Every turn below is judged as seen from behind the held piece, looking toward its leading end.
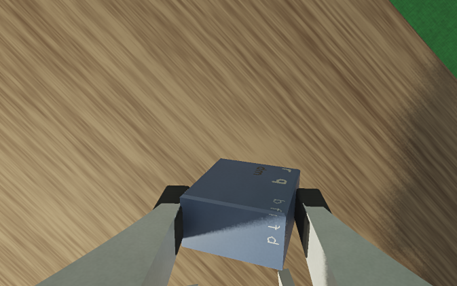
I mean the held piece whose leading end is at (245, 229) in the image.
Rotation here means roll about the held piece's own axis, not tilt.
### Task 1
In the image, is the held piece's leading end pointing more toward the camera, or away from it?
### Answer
away

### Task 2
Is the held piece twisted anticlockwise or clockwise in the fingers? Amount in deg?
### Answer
clockwise, 17 degrees
